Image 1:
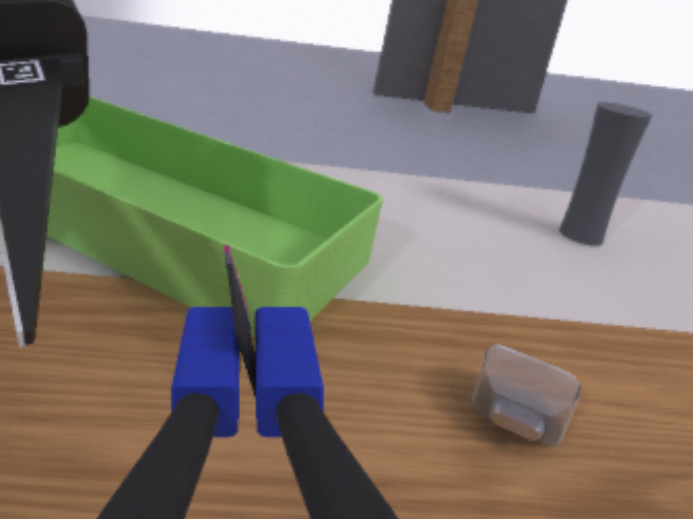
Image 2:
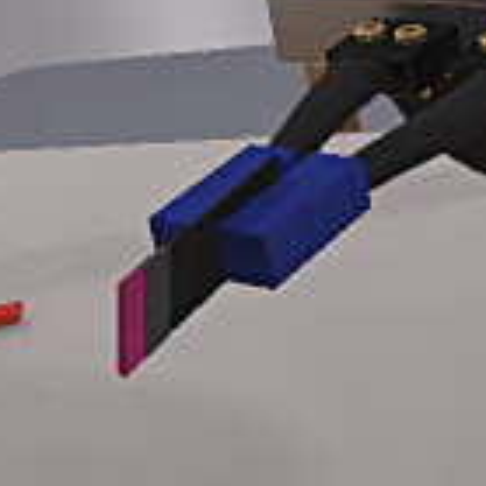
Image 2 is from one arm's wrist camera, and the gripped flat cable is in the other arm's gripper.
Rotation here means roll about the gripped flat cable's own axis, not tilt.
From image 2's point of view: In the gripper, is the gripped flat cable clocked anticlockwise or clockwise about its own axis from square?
clockwise
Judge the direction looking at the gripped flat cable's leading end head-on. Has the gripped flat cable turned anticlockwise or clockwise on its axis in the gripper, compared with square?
clockwise
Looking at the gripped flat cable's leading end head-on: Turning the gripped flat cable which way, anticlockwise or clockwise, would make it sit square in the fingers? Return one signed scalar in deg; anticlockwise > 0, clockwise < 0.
16
